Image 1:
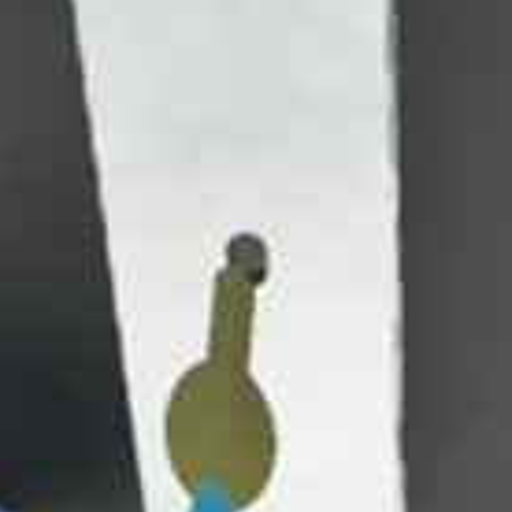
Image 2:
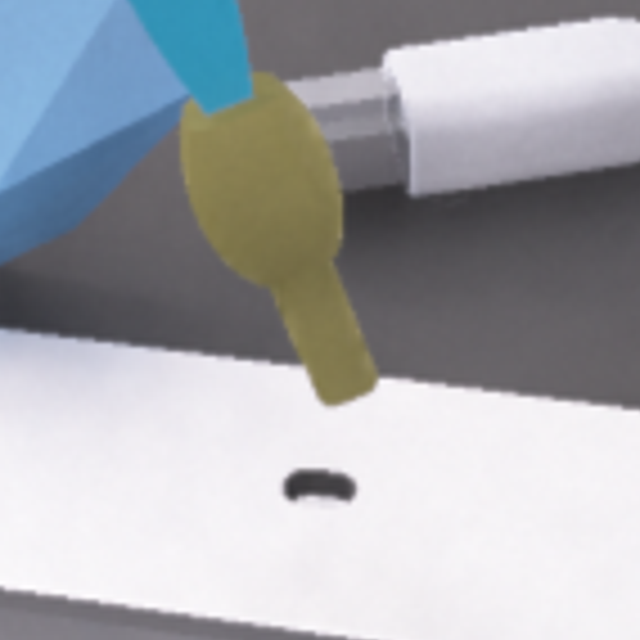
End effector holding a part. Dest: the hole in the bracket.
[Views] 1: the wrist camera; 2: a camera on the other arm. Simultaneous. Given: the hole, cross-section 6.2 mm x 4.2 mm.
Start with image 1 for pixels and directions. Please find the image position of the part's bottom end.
x=235, y=283
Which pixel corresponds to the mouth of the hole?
x=247, y=260
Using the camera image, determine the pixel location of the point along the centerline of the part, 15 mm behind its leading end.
x=225, y=390
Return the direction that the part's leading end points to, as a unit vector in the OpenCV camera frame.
[-0.01, -0.81, 0.58]
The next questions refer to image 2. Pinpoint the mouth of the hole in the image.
x=319, y=488
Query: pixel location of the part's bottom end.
x=349, y=390
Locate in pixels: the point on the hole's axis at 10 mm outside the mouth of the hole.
x=312, y=401
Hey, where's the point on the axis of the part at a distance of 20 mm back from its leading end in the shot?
x=265, y=189
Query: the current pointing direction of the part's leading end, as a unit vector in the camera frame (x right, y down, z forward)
[0.29, 0.61, 0.74]
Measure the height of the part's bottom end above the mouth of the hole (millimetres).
12 mm
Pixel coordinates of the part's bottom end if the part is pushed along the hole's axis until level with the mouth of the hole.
x=355, y=494
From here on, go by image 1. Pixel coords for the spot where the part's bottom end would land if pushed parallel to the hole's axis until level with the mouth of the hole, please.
x=246, y=233
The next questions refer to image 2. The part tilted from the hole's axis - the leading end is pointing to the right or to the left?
Right
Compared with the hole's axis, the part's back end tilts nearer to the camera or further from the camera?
Further
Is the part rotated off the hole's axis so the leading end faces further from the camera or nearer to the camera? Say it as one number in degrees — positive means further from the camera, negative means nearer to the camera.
-4
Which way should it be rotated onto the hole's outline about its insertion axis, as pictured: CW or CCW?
CW
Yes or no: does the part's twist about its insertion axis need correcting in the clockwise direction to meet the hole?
Yes
